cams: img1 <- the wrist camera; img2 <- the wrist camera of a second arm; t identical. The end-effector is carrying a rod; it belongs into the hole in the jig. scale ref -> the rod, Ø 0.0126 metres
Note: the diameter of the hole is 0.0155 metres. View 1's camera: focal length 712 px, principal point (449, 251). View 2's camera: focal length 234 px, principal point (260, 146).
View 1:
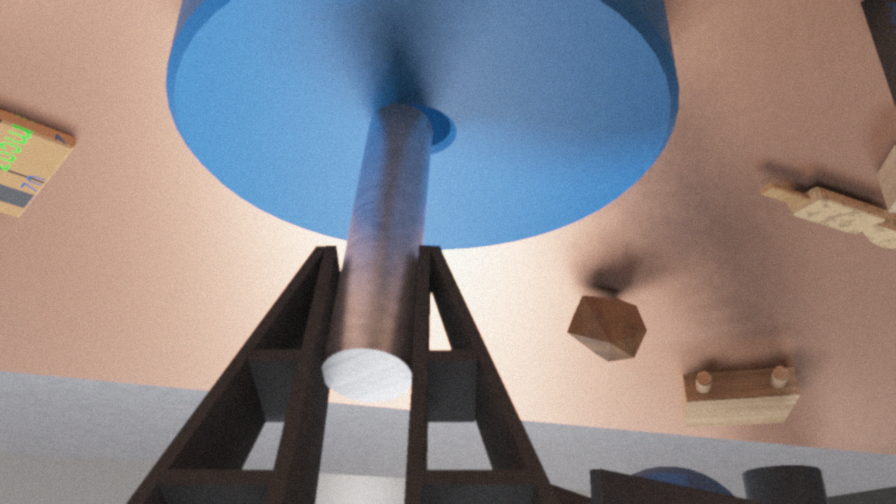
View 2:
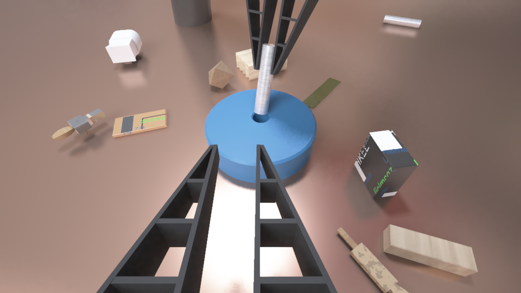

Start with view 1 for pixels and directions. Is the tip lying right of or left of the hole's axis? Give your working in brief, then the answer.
Tip at (400, 131), hole at (412, 131)
Gap along the axis ≈ 2.2 mm
Pushed straight in, it lands at (401, 122)
Its miss has a component of 11.9 px left
Scale that way ≈ 4.99 px/mm
Offset = 11.9 / 4.99 = 2.4 mm
So: left
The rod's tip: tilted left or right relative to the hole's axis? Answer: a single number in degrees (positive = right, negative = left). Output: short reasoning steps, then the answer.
Tip at (400, 131)
50 mm back along its center line: (373, 328)
If it were straight, that would be at (389, 377)
The difference has a component of 16.4 px left
At about 6.39 px/mm, that's 16.4 / 6.39 = 2.6 mm
Its tail end leans asin(2.6 / 50) = 3° that way, so its tip points right
So: 3
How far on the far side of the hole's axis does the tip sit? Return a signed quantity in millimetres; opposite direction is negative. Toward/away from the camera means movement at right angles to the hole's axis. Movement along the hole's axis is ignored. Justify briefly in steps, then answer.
View 1: tip at (400, 131), hole at (412, 131)
View 2: tip at (260, 111), hole at (260, 116)
Let g be the gap along the axis, d the offset away from view 1's camera, and s the offset to the right in view 1
s ≈ -2.4 mm
In view 1 it looks -0.1 mm out along the axis: 0.81 g + 0.58 d + 0.01 s = -0.1
In view 2 it looks 4.2 mm out along the axis: 0.76 g - 0.53 d - 0.38 s = 4.2
Solving: g = 2.1 mm, d = -3.1 mm
So: -3.1
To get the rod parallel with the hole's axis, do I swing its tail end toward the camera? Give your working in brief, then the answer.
If it were straight, the rod would be seen about 54° from end-on
It's seen about 36° from end-on
Its tail end leans 54 - 36 = 18° toward the camera, so its tip points away from the camera
So: no
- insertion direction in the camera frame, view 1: [0.01, -0.90, 0.44]
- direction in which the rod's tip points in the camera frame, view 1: [0.03, -0.70, 0.71]
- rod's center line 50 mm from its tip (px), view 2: (268, 56)
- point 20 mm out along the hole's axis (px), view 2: (260, 98)
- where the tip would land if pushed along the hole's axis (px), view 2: (260, 113)
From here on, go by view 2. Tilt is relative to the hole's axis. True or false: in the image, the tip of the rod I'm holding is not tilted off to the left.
False
